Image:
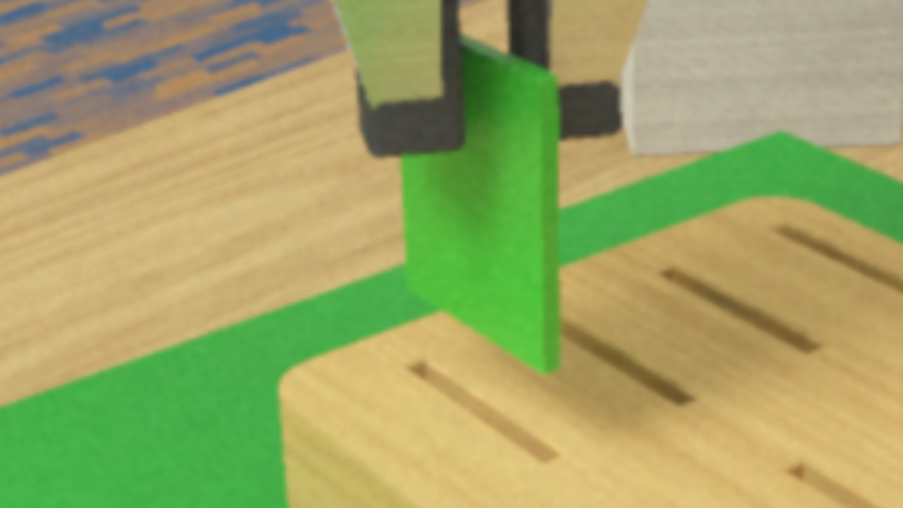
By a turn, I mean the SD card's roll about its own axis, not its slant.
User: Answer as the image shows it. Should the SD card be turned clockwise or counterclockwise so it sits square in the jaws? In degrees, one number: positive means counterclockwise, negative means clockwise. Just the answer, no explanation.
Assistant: -27
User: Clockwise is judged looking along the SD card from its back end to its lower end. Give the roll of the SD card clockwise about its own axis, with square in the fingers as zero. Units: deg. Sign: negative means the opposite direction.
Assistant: -27
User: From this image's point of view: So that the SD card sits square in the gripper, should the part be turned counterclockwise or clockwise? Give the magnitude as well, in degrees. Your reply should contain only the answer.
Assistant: Clockwise, 27°
